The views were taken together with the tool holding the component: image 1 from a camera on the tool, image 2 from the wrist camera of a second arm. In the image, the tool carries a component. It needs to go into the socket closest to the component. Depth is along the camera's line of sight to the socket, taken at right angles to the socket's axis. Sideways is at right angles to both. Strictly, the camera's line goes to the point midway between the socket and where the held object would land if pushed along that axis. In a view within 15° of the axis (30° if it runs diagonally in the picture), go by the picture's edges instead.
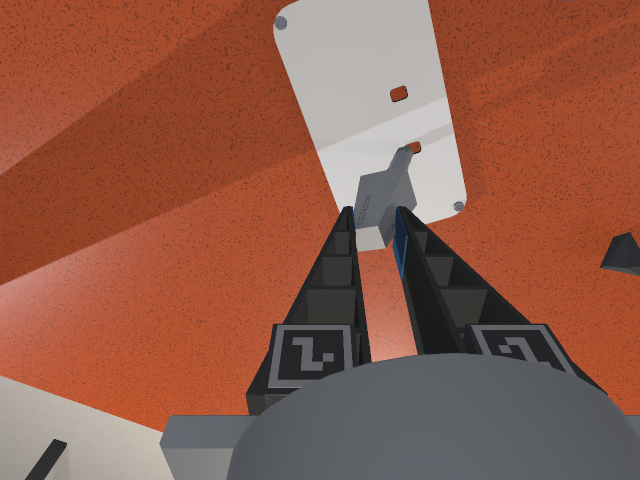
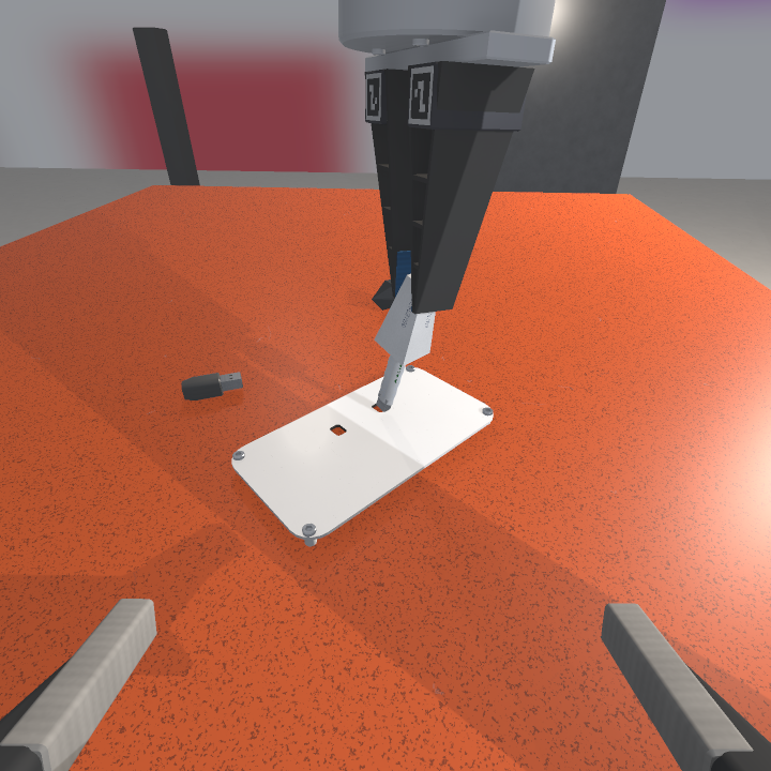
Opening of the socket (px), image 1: (412,148)
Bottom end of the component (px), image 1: (405,151)
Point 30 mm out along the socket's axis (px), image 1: (422,166)
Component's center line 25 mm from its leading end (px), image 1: (396,171)
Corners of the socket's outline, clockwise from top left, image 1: (404,145), (418,141), (421,151), (406,156)
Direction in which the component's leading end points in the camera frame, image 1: [0.31, -0.55, 0.77]
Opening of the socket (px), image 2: (379,407)
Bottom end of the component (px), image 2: (383,406)
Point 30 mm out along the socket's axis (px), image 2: (379,361)
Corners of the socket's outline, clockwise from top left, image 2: (371,406), (378,402), (388,408), (380,412)
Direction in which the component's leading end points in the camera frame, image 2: [-0.21, 0.67, 0.71]
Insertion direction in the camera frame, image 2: [0.00, 0.83, 0.56]
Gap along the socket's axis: 3.6 mm
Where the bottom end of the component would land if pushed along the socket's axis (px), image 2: (383,411)
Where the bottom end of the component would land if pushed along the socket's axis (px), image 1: (404,149)
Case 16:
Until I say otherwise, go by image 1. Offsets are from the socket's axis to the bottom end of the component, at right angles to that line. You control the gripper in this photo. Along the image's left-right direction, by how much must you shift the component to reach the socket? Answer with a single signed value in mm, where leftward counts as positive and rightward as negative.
-3.9 mm
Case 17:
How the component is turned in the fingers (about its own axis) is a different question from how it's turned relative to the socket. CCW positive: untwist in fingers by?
-22°
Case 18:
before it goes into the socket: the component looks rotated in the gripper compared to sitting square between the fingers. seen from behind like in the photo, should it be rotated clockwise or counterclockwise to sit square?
clockwise
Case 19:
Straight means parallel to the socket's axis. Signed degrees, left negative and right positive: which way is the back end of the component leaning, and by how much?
-17°
